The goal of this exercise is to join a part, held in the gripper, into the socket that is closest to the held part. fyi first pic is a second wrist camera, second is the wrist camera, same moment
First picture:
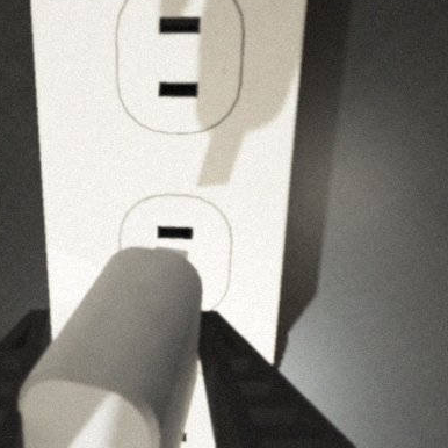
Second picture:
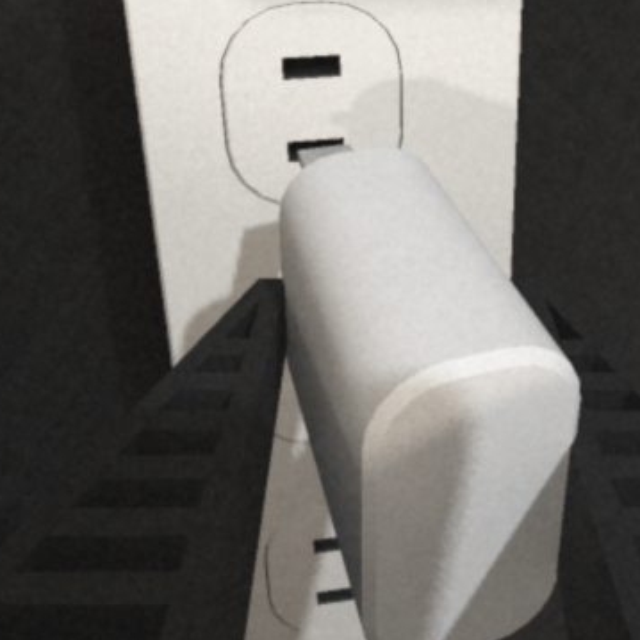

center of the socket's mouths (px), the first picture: (174, 258)
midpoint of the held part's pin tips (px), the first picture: (171, 279)
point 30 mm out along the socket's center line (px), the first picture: (169, 340)
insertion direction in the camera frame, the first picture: [0.12, -0.33, 0.94]
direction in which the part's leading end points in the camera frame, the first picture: [0.28, -0.30, 0.91]
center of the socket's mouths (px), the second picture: (313, 109)
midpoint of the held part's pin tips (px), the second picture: (324, 197)
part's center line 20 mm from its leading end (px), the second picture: (368, 293)
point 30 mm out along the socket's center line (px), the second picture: (327, 220)
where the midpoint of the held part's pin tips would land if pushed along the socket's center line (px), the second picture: (316, 137)
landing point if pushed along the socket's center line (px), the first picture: (173, 240)
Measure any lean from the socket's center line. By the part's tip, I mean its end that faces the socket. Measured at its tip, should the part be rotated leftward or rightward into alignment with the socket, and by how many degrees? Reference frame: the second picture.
Rightward, 9°
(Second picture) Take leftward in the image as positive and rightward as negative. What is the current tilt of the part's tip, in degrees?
9°
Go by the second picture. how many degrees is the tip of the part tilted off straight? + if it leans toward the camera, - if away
+2°
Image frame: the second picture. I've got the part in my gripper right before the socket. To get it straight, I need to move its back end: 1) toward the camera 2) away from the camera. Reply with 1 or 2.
1
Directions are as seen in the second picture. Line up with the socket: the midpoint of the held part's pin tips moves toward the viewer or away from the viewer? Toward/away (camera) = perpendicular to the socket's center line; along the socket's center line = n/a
toward
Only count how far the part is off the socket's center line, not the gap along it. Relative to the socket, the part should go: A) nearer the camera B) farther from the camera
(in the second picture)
A
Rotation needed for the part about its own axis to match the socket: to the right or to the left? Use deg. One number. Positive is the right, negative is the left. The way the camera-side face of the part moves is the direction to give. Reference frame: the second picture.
-1
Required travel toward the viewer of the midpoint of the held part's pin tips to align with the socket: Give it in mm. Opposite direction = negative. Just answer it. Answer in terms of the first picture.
-4
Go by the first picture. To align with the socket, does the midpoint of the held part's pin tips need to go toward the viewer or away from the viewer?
away
